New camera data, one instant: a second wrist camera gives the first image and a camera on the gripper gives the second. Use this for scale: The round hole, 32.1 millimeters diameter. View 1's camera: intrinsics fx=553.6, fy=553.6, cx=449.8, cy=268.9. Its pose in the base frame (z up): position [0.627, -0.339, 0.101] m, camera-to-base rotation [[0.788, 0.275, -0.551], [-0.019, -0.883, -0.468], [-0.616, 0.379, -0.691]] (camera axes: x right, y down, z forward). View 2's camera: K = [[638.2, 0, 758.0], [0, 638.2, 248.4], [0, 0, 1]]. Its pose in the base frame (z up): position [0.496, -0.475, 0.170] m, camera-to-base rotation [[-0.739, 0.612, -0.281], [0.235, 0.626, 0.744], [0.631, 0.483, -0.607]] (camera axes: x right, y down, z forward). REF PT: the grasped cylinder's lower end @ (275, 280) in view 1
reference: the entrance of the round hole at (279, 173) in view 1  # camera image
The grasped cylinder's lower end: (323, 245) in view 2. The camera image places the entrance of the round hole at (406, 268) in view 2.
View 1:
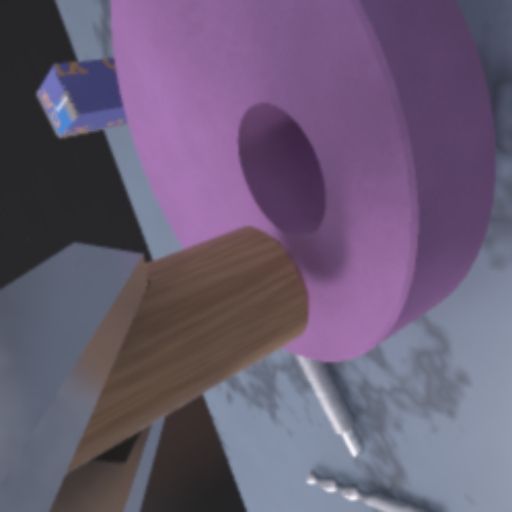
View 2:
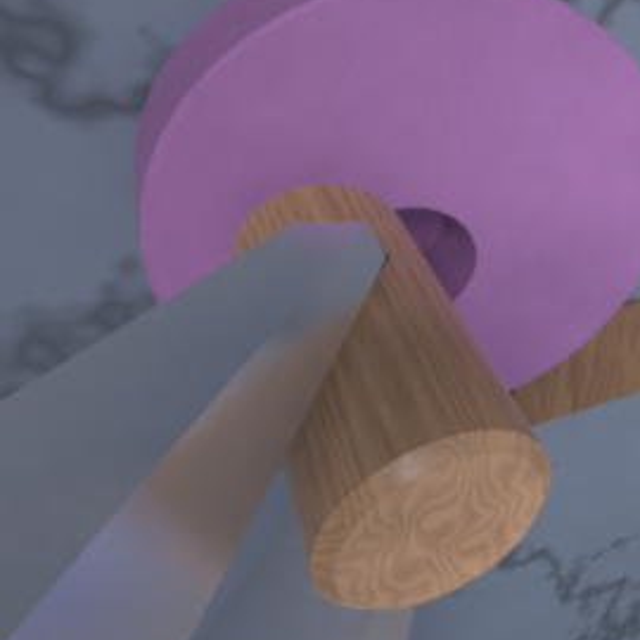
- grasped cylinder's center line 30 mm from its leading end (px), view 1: (147, 341)
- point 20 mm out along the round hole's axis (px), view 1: (200, 198)
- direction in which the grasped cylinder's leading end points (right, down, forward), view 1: [0.61, -0.39, 0.69]
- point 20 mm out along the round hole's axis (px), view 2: (434, 314)
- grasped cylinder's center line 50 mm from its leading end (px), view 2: (392, 403)
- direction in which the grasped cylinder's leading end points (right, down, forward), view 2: [-0.63, -0.48, 0.61]
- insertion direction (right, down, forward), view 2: [-0.63, -0.48, 0.61]
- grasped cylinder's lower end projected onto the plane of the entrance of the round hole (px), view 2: (312, 221)
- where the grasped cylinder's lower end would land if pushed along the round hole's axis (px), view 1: (309, 264)

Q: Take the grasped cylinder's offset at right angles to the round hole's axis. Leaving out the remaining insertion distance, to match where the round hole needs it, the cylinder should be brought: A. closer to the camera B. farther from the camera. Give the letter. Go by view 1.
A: A

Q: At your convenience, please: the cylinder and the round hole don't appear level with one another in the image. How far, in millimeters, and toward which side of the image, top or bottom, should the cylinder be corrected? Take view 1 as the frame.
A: Toward the top, 22.5 mm

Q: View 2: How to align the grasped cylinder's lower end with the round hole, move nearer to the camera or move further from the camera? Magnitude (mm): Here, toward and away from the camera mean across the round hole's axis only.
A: further, 19.6 mm

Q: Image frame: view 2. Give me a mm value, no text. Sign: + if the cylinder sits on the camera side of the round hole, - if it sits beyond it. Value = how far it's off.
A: 19.6
